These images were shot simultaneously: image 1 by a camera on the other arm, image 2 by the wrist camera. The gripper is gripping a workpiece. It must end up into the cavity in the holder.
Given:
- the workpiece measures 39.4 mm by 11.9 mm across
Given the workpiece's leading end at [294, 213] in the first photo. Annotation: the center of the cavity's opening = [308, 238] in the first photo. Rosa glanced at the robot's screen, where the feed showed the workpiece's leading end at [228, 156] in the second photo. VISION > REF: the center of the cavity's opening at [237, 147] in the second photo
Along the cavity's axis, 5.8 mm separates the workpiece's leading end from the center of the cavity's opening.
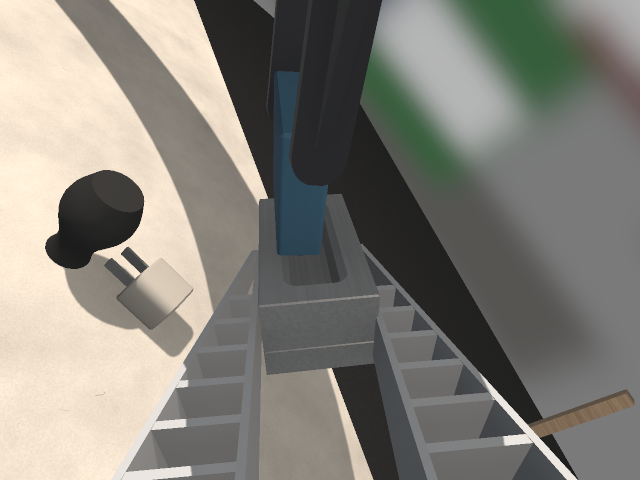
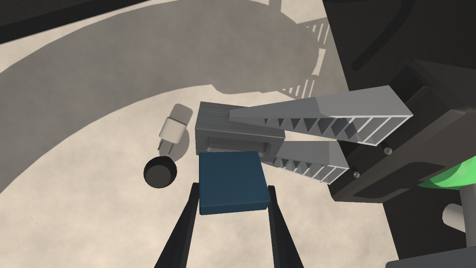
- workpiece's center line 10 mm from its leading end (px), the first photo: [295, 185]
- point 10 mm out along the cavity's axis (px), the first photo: [307, 209]
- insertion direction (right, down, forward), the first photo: [0.01, 0.84, 0.54]
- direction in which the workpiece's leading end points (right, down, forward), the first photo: [-0.08, 0.75, 0.65]
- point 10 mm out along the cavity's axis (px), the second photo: [237, 159]
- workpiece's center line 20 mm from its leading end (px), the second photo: [232, 182]
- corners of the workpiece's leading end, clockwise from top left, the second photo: [200, 152], [256, 151], [253, 160], [200, 162]
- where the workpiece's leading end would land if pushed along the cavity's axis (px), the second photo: [228, 149]
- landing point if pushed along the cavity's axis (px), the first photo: [294, 229]
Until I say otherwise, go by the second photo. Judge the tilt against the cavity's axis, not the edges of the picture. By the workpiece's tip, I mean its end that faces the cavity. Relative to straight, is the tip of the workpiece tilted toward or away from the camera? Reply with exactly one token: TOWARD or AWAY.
AWAY
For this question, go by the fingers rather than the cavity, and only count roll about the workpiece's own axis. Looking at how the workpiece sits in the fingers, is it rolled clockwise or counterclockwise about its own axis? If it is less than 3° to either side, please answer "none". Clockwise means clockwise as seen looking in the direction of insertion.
clockwise
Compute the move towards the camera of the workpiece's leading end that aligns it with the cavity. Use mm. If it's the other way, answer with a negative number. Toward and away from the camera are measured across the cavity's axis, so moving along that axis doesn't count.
3.2
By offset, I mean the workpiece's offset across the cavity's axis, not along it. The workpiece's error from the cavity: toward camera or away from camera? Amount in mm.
Away from camera, 3.2 mm.
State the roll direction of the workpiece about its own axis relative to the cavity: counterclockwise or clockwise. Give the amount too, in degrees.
0°
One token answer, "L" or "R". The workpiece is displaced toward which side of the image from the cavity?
L
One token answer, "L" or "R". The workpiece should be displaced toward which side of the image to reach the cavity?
R
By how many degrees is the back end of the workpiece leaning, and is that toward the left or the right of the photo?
9°, toward the right.
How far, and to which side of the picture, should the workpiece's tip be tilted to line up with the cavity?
9° to the right
